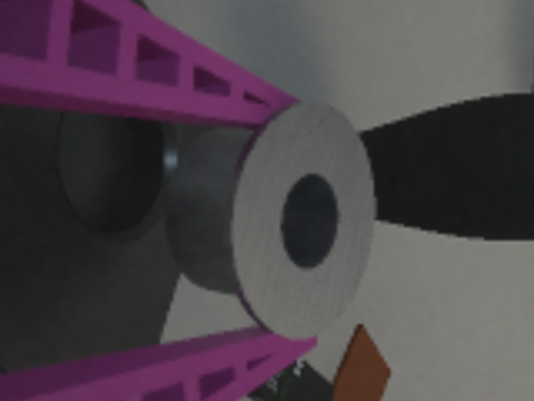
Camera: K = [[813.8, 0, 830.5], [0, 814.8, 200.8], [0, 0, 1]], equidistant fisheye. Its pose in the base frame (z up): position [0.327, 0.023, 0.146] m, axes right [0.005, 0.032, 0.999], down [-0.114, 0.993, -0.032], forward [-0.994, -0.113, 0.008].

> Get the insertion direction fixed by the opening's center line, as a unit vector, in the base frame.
[0.00, 0.00, -1.00]
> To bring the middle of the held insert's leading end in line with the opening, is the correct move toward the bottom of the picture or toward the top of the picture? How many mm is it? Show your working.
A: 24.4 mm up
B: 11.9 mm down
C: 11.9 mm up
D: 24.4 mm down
Leading end at (221, 209), opening at (120, 151)
Gap along the axis ≈ 22.9 mm
Pushed straight in, it lands at (144, 212)
Its miss has a component of 62.6 px toward the bottom of the picture
Scale that way ≈ 5.25 px/mm
Offset = 62.6 / 5.25 = 11.9 mm
Final answer: C
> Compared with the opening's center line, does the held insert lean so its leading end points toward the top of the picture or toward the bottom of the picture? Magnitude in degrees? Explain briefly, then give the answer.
Leading end at (221, 209)
20 mm back along its center line: (298, 219)
If it were straight, that would be at (302, 206)
The difference has a component of 12.8 px toward the bottom of the picture
At about 5.88 px/mm, that's 12.8 / 5.88 = 2.2 mm
Its tail end leans asin(2.2 / 20) = 6° that way, so its leading end points toward the top of the picture
Final answer: Up, 6 deg
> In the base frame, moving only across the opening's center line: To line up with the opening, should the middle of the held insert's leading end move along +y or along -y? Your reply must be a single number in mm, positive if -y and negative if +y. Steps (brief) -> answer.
Move toward the bottom of the picture ≈ -11.9 mm, along [-0.18, 0.98, 0.00]
Move to the far side ≈ -6.0 mm, along [-0.98, -0.18, 0.00]
y: -11.9 × 0.98 + -6.0 × -0.18 = -10.6 mm
Final answer: 10.6
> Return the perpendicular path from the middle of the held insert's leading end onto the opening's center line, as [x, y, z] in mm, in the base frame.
[8.0, -10.7, 0.0]
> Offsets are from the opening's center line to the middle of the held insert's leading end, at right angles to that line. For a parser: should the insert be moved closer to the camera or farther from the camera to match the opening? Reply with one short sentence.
It should be moved closer to the camera.
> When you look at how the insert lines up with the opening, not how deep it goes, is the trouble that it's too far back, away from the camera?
Yes
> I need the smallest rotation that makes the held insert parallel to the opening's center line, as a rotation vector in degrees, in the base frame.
[7, -3, 0]
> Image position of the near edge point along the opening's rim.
(63, 153)
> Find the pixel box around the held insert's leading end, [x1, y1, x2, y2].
[165, 127, 271, 290]
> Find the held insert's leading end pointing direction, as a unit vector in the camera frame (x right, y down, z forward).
[-1.00, -0.08, 0.05]
